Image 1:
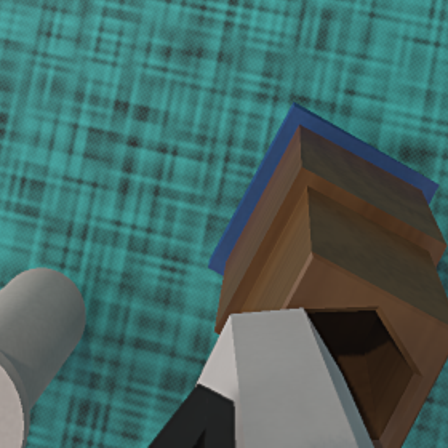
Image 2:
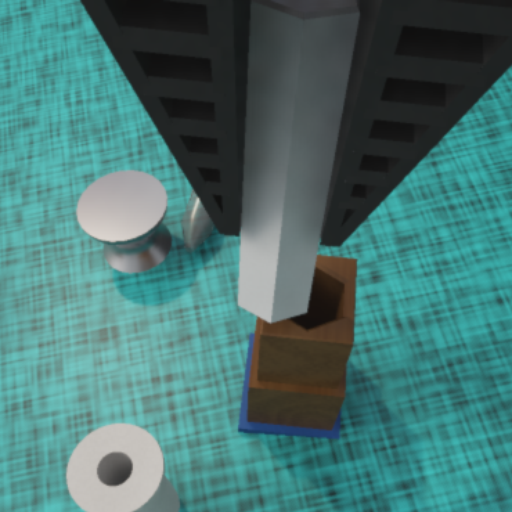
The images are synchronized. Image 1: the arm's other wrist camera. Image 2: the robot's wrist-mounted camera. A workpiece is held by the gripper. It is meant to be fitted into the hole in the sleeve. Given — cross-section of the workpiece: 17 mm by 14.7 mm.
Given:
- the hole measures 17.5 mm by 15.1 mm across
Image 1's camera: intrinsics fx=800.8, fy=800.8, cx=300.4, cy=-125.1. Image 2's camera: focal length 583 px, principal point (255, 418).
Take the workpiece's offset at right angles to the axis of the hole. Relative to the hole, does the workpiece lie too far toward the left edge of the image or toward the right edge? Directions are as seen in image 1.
It lies too far toward the left edge.
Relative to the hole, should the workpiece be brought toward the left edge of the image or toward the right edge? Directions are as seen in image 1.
It should be brought toward the right edge.
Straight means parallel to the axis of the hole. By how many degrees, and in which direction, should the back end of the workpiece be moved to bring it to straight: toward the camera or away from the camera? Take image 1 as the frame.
10°, away from the camera
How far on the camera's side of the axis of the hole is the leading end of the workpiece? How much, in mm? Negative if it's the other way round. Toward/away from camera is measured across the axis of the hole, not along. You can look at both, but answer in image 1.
2
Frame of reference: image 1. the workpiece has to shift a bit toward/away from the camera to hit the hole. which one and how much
away, 2 mm
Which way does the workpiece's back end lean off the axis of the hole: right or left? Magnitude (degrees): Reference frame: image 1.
right, 6°
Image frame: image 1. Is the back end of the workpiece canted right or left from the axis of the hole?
right
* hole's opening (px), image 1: (341, 380)
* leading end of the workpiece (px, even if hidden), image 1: (268, 379)
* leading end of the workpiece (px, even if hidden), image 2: (273, 296)
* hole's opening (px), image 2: (310, 294)
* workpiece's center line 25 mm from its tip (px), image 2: (284, 195)
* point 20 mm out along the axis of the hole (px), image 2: (322, 233)
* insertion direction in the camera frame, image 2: [-0.03, 0.39, 0.92]
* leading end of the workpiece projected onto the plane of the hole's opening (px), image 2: (273, 301)
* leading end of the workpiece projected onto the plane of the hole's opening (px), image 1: (268, 370)
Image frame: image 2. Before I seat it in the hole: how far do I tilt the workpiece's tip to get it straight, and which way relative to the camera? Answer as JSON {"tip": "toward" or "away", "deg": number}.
{"tip": "away", "deg": 12}
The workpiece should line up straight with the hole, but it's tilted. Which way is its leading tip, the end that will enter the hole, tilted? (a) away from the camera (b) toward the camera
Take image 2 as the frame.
b
